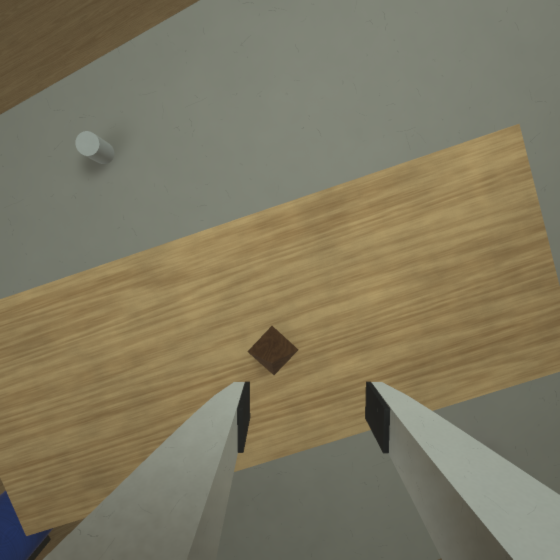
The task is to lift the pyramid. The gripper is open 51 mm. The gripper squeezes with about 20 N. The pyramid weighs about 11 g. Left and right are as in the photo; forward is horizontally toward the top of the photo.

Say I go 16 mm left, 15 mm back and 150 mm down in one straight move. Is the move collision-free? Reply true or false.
true
